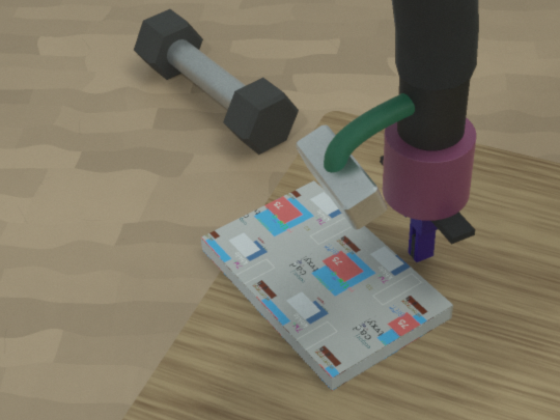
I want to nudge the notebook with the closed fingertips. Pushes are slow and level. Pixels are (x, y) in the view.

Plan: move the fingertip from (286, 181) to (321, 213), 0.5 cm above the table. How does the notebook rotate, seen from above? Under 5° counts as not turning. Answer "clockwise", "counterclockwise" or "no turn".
clockwise
